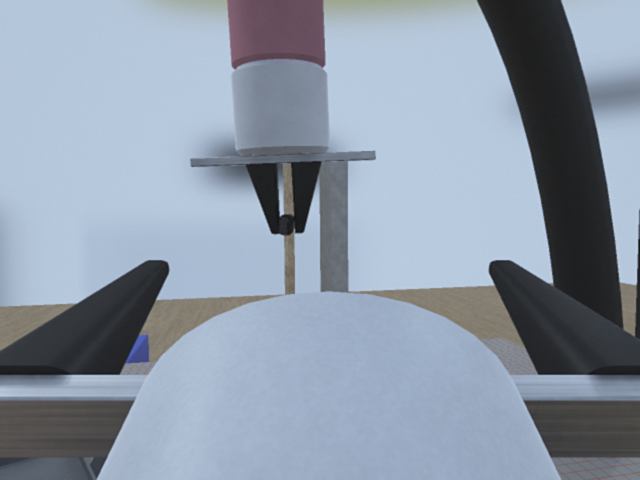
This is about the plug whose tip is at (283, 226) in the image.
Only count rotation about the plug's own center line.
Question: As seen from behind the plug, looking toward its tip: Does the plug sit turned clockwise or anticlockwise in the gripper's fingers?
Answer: anticlockwise
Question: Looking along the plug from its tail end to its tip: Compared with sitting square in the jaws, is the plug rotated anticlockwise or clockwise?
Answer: anticlockwise
